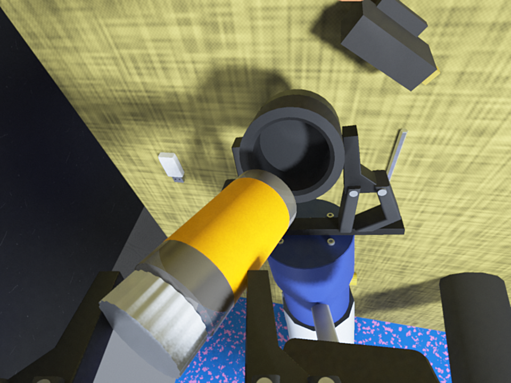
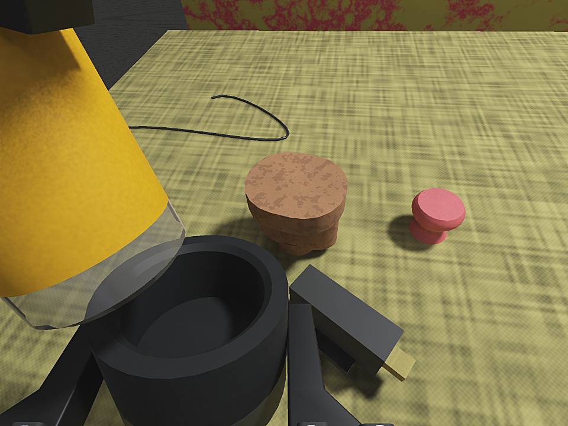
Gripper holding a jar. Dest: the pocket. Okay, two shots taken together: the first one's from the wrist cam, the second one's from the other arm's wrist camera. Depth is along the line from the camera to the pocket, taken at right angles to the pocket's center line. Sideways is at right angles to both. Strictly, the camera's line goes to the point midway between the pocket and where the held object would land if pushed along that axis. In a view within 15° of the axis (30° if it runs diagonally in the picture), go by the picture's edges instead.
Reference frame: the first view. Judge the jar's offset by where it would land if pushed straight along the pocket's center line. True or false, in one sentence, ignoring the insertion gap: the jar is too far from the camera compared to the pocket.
True, it is too far from the camera.
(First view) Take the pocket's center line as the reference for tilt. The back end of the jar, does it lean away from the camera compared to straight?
Yes
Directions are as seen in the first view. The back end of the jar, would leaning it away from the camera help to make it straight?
No
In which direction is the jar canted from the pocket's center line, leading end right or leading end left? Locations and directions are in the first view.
right
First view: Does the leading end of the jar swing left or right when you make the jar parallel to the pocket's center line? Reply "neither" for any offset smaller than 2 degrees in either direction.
left
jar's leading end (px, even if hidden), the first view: [266, 198]
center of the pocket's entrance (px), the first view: [290, 159]
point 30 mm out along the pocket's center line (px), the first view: [283, 190]
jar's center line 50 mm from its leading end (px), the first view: [201, 270]
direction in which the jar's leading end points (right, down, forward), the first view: [0.50, -0.51, 0.70]
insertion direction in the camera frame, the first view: [0.20, -0.52, 0.83]
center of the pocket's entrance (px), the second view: [193, 287]
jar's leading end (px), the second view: [116, 271]
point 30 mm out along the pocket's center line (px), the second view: [177, 189]
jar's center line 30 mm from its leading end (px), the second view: [20, 142]
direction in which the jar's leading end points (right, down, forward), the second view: [0.31, 0.83, 0.46]
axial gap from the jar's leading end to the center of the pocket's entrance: 16.0 mm
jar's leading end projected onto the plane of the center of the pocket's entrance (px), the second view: [133, 322]
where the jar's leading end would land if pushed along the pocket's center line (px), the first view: [271, 182]
